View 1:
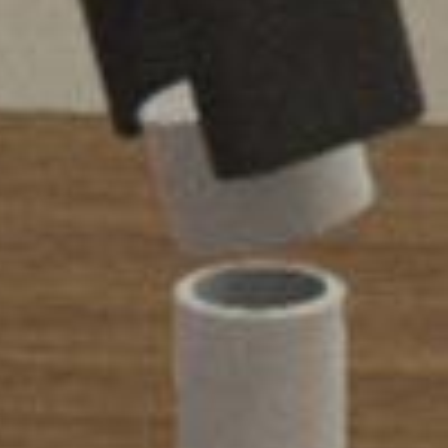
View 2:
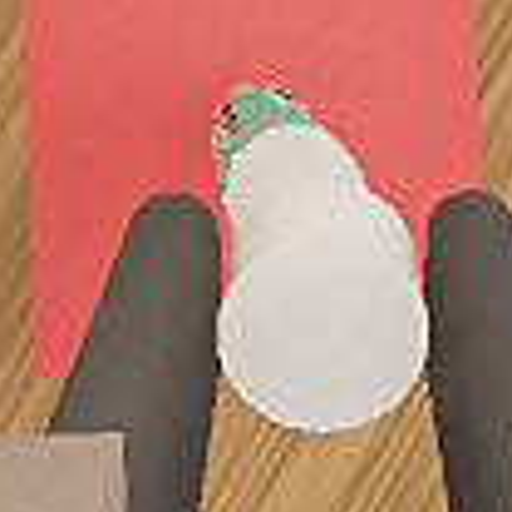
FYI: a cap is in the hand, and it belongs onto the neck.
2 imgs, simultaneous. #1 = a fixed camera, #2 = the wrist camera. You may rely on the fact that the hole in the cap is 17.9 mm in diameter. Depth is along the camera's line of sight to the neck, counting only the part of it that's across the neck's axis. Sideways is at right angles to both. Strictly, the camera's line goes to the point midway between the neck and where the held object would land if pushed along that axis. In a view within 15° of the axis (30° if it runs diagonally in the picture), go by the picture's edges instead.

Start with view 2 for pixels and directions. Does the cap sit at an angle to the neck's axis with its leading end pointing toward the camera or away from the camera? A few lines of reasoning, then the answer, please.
Leading end at (322,269)
10 mm back along its center line: (322,313)
If it were straight, that would be at (335,293)
The difference has a component of 11.9 px away from the camera
At about 9.73 px/mm, that's 11.9 / 9.73 = 1.2 mm
Its back end leans asin(1.2 / 10) = 7° that way, so its leading end points toward the camera
Answer: Toward
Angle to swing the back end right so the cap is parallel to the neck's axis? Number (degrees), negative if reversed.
12
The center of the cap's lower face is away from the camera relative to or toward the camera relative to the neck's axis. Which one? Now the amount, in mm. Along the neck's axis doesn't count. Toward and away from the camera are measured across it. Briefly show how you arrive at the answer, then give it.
View 2: leading end at (322,269), neck at (340,280)
View 1: leading end at (274,220), neck at (258,287)
Let g be the gap along the axis, d the offset away from view 2's camera, and s the offset to the right in view 2
s ≈ -1.1 mm
In view 2 it looks -2.0 mm out along the axis: 0.29 g + 0.96 d + 0.01 s = -2.0
In view 1 it looks 6.8 mm out along the axis: 0.95 g - 0.24 d - 0.21 s = 6.8
Solving: g = 5.9 mm, d = -3.9 mm
Answer: Toward, 3.9 mm
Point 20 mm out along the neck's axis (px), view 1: (255,97)
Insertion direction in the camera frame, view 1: [0.01, 0.97, 0.24]
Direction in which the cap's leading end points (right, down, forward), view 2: [-0.01, -0.20, 0.98]
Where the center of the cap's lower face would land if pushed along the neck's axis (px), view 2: (316,256)
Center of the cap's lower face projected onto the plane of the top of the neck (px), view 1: (275,276)
